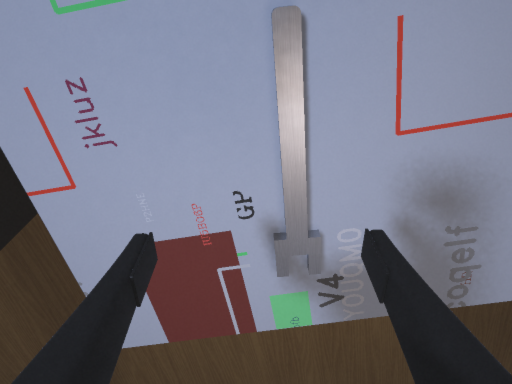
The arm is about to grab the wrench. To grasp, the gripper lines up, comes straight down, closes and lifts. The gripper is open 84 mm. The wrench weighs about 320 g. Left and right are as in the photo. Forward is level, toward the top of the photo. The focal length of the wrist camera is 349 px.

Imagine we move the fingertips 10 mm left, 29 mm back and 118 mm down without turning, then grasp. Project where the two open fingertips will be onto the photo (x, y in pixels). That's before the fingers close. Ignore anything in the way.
(187, 177) and (300, 175)

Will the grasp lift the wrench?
No

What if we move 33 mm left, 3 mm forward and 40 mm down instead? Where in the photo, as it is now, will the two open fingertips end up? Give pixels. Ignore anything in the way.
(107, 192) and (275, 189)

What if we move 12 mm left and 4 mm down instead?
(129, 239) and (331, 236)

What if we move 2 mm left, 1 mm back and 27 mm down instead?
(166, 212) and (343, 209)

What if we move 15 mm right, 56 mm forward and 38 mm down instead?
(195, 85) and (394, 81)
